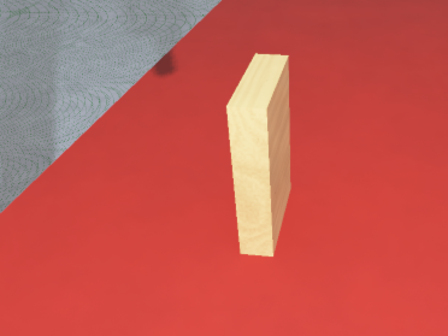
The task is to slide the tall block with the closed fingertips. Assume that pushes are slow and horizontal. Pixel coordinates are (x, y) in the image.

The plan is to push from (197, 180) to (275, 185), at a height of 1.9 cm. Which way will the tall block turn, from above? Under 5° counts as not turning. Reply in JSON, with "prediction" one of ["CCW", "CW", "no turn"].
{"prediction": "CW"}
